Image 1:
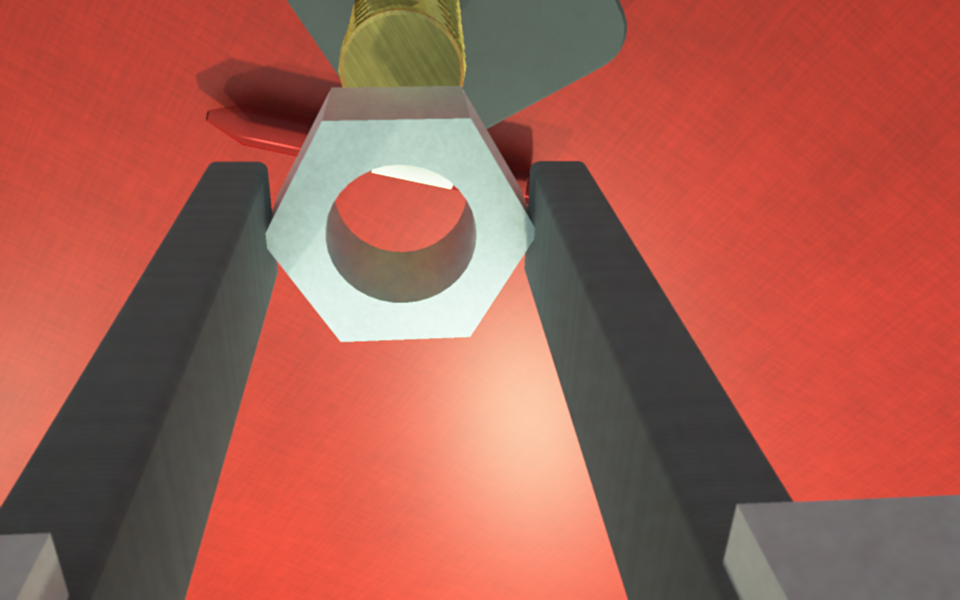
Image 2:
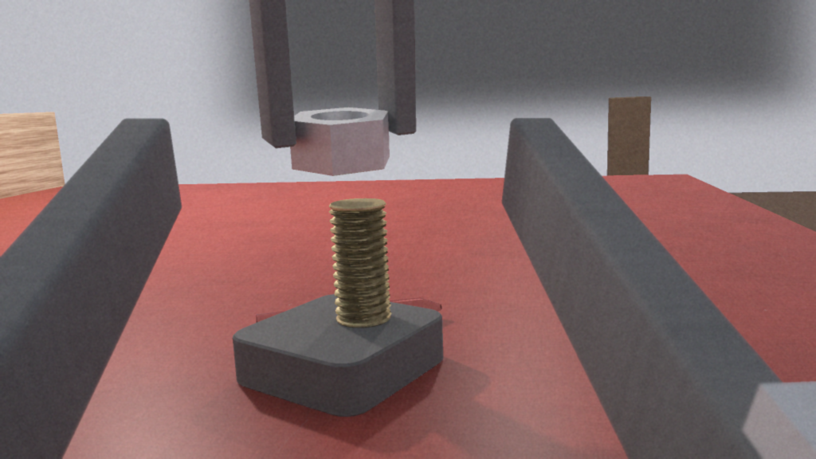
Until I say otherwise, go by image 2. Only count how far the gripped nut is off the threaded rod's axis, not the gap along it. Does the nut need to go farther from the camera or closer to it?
Closer to the camera, by 15.8 mm.

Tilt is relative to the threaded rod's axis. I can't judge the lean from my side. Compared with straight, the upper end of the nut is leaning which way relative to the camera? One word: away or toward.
toward

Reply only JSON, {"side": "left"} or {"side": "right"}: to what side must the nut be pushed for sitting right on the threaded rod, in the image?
{"side": "right"}

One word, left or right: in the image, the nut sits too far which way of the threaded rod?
left
